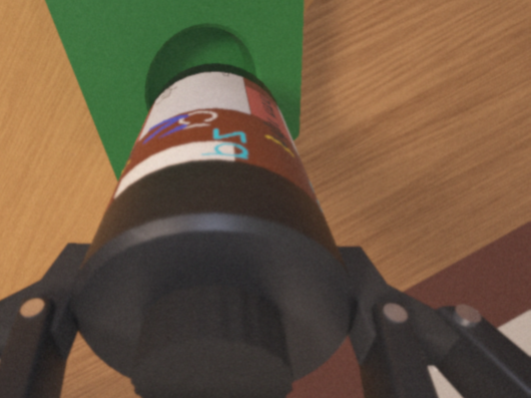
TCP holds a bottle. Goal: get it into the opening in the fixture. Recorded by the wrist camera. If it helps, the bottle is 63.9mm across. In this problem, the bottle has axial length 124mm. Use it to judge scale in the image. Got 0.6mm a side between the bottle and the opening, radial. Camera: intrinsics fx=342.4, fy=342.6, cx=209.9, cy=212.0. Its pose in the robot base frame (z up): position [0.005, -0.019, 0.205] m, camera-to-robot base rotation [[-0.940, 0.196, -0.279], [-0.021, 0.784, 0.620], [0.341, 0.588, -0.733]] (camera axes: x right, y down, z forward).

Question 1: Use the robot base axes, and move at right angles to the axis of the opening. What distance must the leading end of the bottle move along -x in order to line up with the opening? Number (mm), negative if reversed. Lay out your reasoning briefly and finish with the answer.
Move right ≈ 8.7 mm, along [-1.00, -0.02, 0.00]
Move down in the image ≈ -5.7 mm, along [-0.02, 1.00, 0.00]
x: 8.7 × -1.0 + -5.7 × -0.02 = -8.6 mm
Answer: 8.6

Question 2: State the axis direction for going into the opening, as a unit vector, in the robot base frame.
[0.00, 0.00, -1.00]

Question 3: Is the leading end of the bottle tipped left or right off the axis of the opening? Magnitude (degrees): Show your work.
Leading end at [214, 131]
50 mm back along its center line: [214, 186]
If it were straight, that would be at [260, 186]
The difference has a component of 44.3 px left
At about 2.5 px/mm, that's 44.3 / 2.5 = 17.7 mm
Its tail end leans asin(17.7 / 50) = 21° that way, so its leading end points right
Answer: 21 deg right

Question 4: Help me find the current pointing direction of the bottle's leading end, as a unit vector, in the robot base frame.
[-0.35, 0.03, -0.93]

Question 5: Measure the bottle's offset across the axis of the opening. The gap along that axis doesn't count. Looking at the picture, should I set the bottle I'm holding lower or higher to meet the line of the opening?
higher

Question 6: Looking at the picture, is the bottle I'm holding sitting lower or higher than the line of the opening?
lower
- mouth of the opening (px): [205, 92]
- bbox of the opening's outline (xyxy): [149, 28, 257, 144]
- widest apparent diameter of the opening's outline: 120 px
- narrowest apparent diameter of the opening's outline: 105 px
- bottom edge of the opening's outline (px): [206, 144]
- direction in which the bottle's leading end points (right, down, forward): [0.01, -0.59, 0.80]
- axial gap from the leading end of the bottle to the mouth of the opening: 38.1 mm
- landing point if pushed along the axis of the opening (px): [191, 103]
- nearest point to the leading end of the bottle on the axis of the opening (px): [231, 118]
